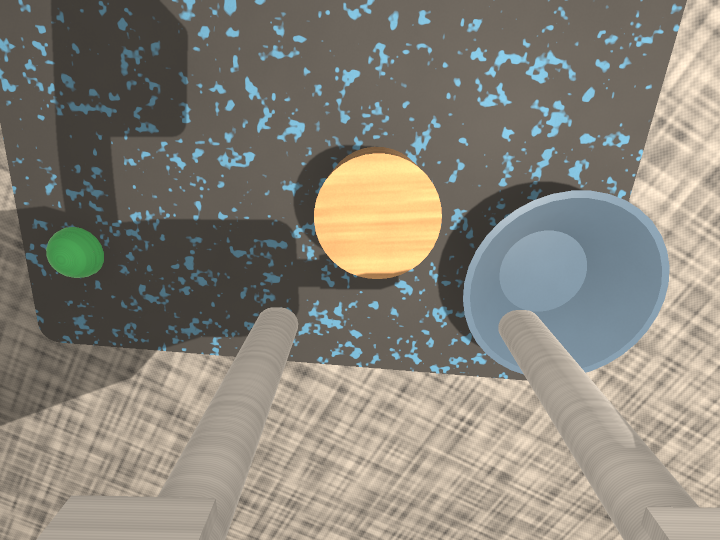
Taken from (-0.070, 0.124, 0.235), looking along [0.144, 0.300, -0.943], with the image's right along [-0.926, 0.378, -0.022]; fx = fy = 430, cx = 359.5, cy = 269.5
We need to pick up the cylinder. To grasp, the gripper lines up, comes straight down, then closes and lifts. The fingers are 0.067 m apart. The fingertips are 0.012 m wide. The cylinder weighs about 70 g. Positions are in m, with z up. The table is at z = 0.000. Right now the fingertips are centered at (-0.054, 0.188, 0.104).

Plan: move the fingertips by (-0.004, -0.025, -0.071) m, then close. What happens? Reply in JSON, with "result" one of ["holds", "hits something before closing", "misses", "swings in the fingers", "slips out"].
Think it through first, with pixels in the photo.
Open fingertips: (307, 210) and (449, 210)
Their height above the table: 0.033 m
Way in: clear.
The fingers overlap it by 0.013 m from their tips.
Width at the pads: 0.056 m
Once gripped, the pads press on it head-on.
Weight: about 70 g
Center of mass: (376, 209), 0.001 m horizontally from the middle of where it's gripped
The pads can hold that.
Answer: {"result": "holds"}

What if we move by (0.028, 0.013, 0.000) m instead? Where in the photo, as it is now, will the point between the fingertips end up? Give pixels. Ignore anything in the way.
(337, 382)

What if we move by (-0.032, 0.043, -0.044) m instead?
(491, 336)

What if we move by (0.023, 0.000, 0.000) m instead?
(335, 346)

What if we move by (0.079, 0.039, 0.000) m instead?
(243, 475)

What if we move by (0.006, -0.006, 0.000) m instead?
(375, 316)

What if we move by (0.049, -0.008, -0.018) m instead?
(269, 327)

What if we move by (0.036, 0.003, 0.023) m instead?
(293, 407)

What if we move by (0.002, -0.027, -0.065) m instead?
(363, 214)
